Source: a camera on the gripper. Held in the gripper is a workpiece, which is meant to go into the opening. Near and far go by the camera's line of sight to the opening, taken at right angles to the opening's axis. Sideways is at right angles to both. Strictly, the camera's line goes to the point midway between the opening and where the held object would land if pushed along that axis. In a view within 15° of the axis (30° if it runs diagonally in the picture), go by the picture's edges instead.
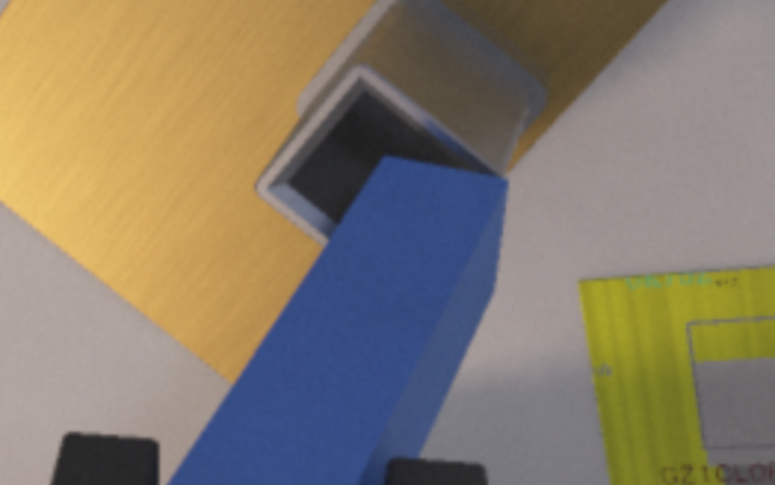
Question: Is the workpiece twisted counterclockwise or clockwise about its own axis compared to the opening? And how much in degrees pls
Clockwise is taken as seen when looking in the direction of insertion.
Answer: 32° counterclockwise
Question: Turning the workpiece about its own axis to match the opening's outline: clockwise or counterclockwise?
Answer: clockwise
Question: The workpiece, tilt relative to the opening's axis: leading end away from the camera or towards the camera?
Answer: towards
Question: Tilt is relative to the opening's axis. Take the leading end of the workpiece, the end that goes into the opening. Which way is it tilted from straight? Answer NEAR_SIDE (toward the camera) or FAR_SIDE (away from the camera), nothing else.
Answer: NEAR_SIDE
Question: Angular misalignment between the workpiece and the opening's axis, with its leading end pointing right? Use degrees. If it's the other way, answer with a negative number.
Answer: 3
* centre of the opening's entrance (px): [375, 184]
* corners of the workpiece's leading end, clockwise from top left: [384, 155], [509, 179], [495, 290], [375, 264]
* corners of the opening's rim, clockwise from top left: [362, 93], [471, 180], [387, 272], [282, 188]
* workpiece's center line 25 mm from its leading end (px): [389, 315]
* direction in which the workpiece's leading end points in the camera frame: [0.35, -0.44, 0.83]
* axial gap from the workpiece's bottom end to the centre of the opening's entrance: 3.6 mm
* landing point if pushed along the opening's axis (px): [445, 212]
